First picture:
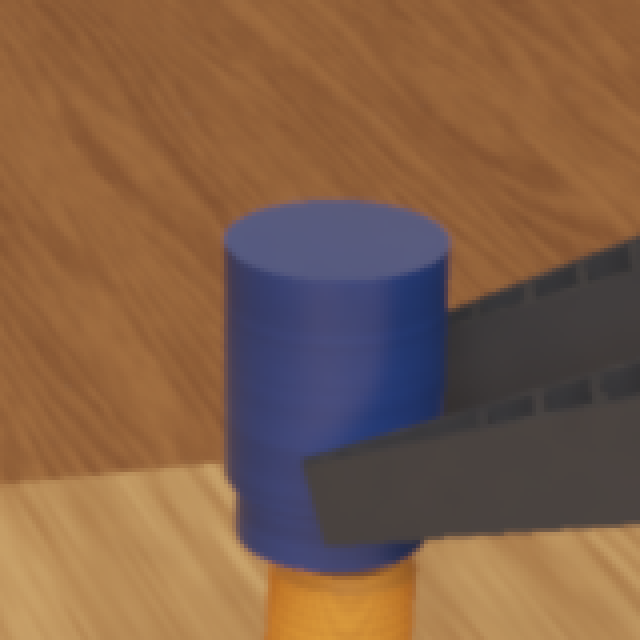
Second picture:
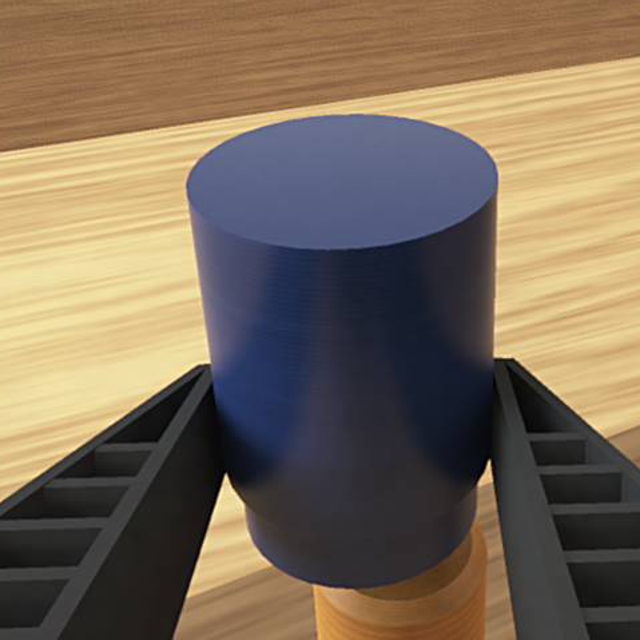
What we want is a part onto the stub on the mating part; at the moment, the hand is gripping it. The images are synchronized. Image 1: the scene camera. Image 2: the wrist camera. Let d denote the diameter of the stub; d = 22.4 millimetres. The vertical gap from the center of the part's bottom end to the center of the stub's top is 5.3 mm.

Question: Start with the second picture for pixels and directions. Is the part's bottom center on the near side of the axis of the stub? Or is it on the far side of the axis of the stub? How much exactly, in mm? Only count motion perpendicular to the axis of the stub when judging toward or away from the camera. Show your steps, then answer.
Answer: The second picture: bottom at (362, 501), stub at (399, 542)
The first picture: bottom at (331, 531), stub at (343, 551)
Let g be the gap along the axis, d the offset away from the second picture's camera, and s the offset to the right in the second picture
s ≈ -4.4 mm
In the second picture it looks 5.1 mm out along the axis: 0.68 g + 0.74 d + 0.02 s = 5.1
In the first picture it looks 2.8 mm out along the axis: 0.9 g - 0.02 d + 0.43 s = 2.8
Solving: g = 5.3 mm, d = 2.2 mm
Answer: 2.2 mm to the far side

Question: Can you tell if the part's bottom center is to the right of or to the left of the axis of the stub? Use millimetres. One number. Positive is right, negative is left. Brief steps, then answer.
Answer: Bottom at (362, 501), stub at (399, 542)
Gap along the axis ≈ 5.3 mm
Pushed straight on, it lands at (364, 531)
Its miss has a component of 35.2 px left
Scale that way ≈ 7.91 px/mm
Offset = 35.2 / 7.91 = 4.5 mm
Answer: -4.5

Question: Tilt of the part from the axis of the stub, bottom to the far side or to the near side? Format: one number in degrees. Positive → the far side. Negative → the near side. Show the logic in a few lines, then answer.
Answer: If it were straight, the part would be seen about 45° from end-on
It's seen about 47° from end-on
Its top leans 47 - 45 = 2° to the far side, so its bottom points to the near side
Answer: -2
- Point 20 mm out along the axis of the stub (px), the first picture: (350, 427)
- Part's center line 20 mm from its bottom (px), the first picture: (334, 406)
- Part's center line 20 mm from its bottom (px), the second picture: (355, 372)
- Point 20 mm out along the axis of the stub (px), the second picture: (396, 421)
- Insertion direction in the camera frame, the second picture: [-0.02, 0.85, 0.53]
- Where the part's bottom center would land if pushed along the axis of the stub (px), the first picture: (330, 563)

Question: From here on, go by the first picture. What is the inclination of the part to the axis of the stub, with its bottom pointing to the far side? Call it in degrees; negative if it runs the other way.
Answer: 0
